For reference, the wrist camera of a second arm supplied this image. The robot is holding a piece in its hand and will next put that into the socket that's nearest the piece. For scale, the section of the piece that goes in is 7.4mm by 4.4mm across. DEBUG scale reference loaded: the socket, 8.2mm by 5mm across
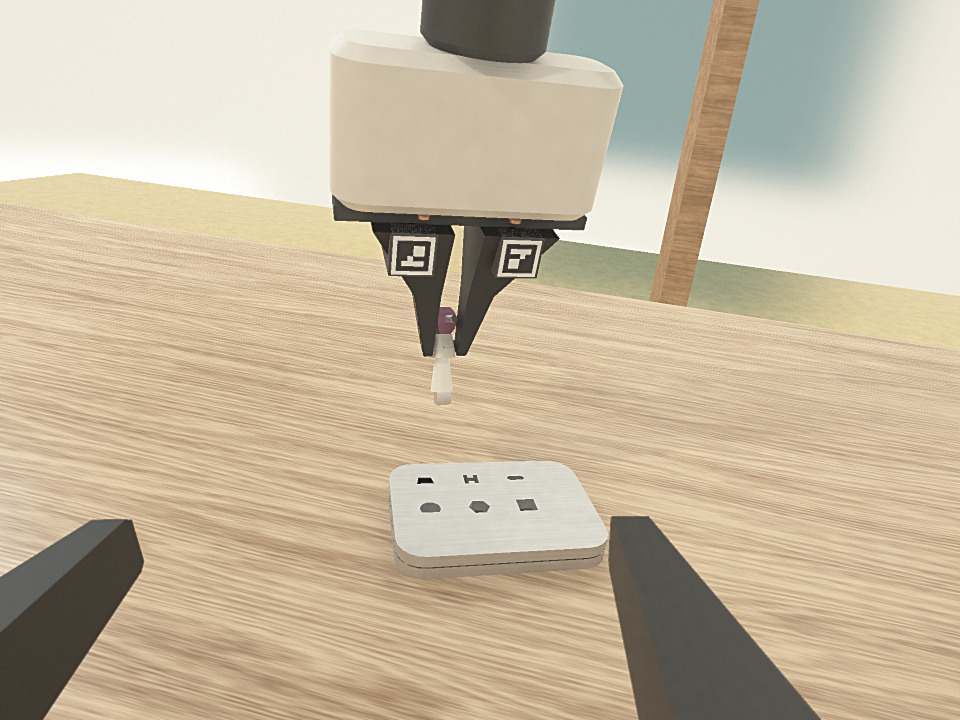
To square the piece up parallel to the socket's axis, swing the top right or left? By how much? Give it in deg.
Right, 3.9 degrees

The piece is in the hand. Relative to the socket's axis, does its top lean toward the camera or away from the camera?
Away

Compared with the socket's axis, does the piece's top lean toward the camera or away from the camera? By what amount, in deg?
Away, 19.9 degrees

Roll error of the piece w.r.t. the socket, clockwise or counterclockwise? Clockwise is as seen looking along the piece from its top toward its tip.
Counterclockwise

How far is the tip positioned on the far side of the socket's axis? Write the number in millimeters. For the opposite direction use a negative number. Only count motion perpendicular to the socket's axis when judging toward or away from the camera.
-2

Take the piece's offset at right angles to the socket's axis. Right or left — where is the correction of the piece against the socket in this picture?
Left

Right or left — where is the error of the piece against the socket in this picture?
Right
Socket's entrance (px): [425, 480]
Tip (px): [441, 404]
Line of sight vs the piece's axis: 82.4 degrees
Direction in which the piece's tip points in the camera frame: [-0.01, 1.00, 0.06]
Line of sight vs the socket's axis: 55.5 degrees
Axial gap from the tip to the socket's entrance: 42 mm
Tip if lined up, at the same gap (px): [430, 401]
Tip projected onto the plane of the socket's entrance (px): [435, 483]
